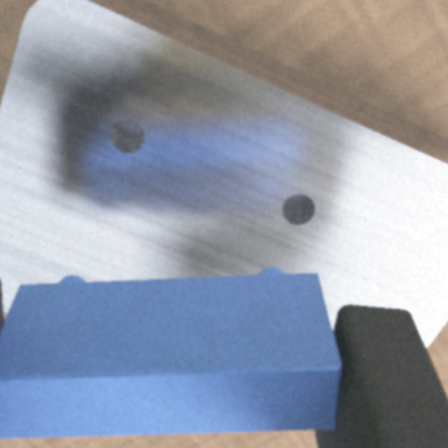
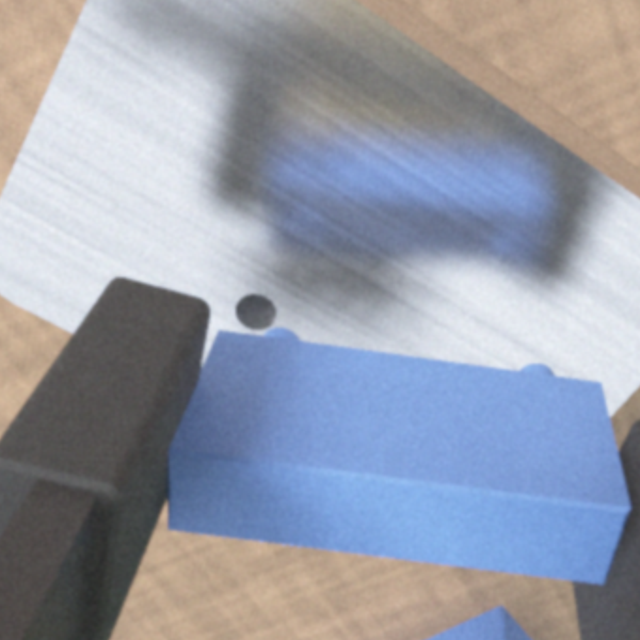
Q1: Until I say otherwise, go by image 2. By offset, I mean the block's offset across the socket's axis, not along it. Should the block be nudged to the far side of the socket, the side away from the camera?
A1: Yes
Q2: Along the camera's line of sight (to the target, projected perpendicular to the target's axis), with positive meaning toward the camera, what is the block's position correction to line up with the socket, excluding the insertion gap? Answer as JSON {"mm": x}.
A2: {"mm": -11.8}
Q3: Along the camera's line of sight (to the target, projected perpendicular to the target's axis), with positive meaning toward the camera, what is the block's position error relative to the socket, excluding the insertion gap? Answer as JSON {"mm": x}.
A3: {"mm": 11.8}
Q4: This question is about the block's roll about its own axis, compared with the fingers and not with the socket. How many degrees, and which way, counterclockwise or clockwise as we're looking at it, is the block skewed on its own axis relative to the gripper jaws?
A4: 8 degrees counterclockwise
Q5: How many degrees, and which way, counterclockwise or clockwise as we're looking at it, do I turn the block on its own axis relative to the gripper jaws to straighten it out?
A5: 8 degrees clockwise
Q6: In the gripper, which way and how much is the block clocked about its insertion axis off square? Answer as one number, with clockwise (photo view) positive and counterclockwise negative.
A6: -8°
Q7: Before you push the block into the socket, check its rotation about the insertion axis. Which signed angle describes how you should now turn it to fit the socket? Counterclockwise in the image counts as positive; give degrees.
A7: -26°
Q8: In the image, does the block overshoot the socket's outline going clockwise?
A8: No.
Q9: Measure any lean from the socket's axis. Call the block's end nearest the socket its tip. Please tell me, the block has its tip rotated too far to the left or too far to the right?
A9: Too far to the right.
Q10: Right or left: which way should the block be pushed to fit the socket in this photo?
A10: It should be pushed to the left.
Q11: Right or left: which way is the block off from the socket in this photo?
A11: It's off to the right.
